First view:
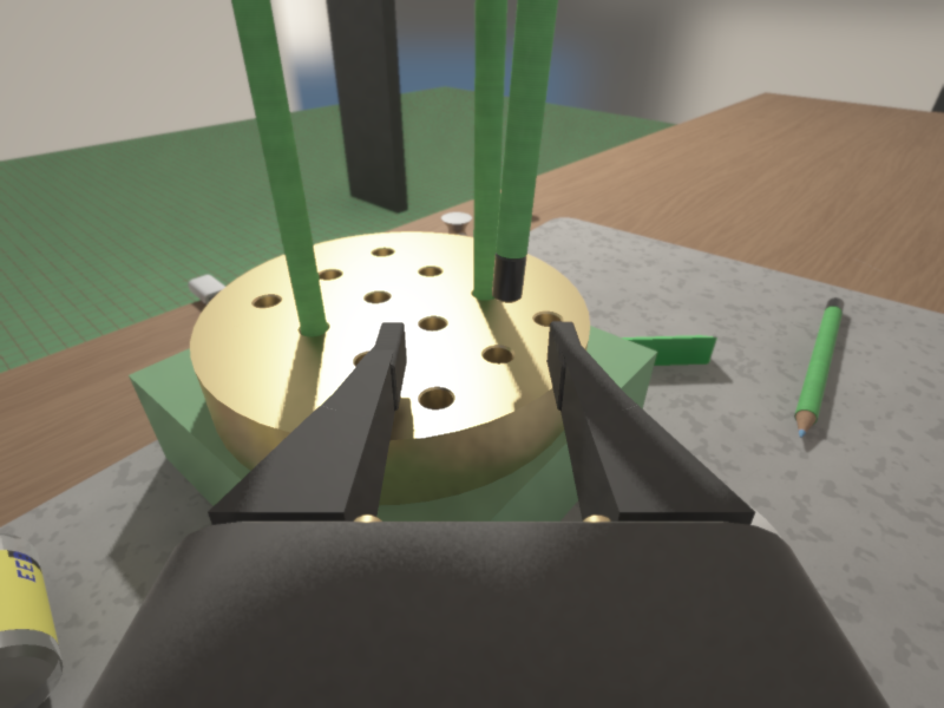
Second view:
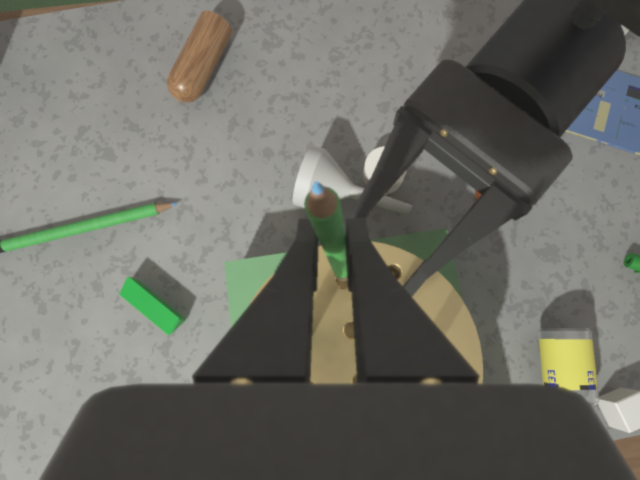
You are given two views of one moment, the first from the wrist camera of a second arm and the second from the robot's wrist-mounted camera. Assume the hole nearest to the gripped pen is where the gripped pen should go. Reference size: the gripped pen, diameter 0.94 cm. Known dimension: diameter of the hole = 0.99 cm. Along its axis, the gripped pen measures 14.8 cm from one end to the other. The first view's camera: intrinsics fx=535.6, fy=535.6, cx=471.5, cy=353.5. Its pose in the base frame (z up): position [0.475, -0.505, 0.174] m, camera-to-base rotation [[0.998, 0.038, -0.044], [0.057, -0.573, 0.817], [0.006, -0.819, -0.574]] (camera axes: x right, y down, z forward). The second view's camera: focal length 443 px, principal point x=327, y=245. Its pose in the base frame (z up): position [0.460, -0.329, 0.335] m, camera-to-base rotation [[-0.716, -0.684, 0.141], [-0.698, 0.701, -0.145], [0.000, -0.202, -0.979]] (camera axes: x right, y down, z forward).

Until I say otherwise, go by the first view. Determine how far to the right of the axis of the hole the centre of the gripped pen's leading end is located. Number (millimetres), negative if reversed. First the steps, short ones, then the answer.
Leading end at x=506, y=297, hole at x=498, y=354
Gap along the axis ≈ 21.2 mm
Pushed straight in, it lands at x=503, y=354
Its miss has a component of 5.9 px to the right
Scale that way ≈ 3.03 px/mm
Offset = 5.9 / 3.03 = 1.9 mm
Answer: +1.9
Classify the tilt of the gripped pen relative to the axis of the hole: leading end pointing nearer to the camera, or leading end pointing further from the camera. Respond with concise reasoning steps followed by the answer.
Leading end at x=506, y=297
50 mm back along its center line: x=524, y=123
If it were straight, that would be at x=515, y=124
The difference has a component of 2.4 px further from the camera
At about 0.87 px/mm, that's 2.4 / 0.87 = 2.8 mm
Its upper end leans asin(2.8 / 50) = 3° that way, so its leading end points nearer to the camera
Answer: nearer
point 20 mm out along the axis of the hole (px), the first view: x=500, y=301
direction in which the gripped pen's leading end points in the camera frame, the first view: [-0.06, 0.85, 0.53]
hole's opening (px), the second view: x=344, y=280
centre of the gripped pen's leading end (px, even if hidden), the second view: x=343, y=273
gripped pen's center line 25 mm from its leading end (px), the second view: x=340, y=266
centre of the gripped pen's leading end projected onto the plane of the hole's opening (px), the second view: x=341, y=278
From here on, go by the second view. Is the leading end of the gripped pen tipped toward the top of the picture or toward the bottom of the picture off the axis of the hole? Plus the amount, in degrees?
0°
